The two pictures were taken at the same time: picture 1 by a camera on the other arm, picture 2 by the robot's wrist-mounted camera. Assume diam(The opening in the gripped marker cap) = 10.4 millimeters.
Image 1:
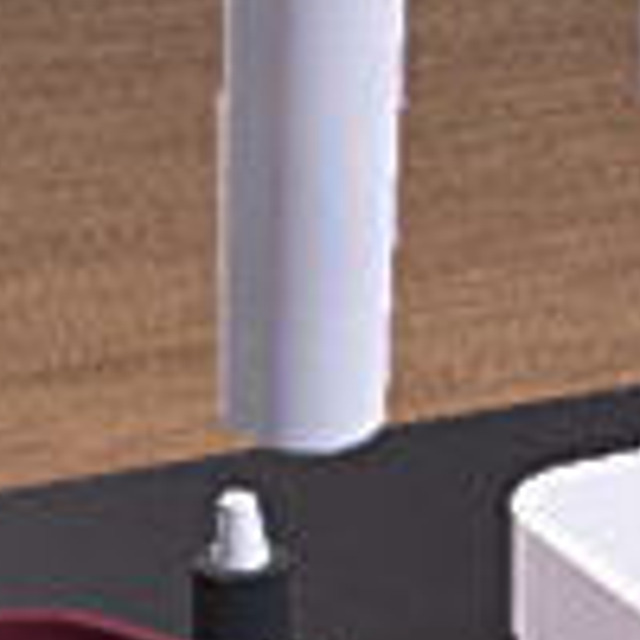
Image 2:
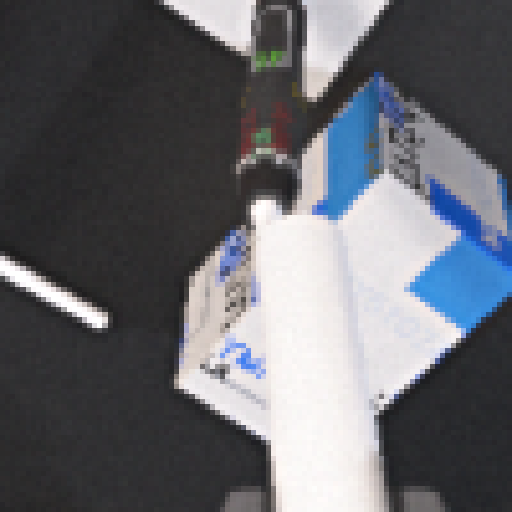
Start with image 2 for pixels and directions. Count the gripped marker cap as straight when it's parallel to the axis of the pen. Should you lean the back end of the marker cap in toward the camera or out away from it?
toward
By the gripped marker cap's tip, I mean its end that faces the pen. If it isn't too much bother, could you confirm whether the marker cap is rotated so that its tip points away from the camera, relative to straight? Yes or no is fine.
No
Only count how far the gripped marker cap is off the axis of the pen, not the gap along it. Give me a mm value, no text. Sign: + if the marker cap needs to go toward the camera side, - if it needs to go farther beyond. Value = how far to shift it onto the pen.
-1.8
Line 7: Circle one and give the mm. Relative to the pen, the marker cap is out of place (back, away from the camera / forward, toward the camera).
Forward, toward the camera, 1.8 mm
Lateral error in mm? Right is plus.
5.3 mm
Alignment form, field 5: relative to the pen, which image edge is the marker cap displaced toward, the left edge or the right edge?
Right edge
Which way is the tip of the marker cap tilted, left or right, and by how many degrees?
Left, 6 degrees
